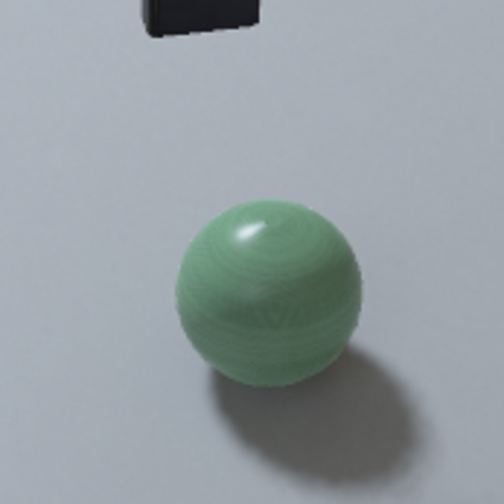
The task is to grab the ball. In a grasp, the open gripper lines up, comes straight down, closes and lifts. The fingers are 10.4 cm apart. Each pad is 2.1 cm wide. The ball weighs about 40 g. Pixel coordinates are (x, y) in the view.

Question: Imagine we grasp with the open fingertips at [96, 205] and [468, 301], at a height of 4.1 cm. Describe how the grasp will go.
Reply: It slips out of the fingers as they lift.
